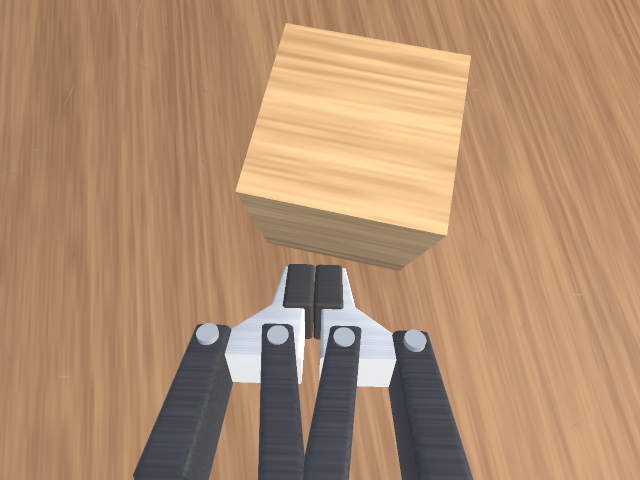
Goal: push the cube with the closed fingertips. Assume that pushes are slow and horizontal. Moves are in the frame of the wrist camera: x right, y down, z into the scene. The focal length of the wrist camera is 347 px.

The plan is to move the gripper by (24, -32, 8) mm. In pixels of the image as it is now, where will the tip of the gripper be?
(395, 173)

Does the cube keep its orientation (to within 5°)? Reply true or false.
false
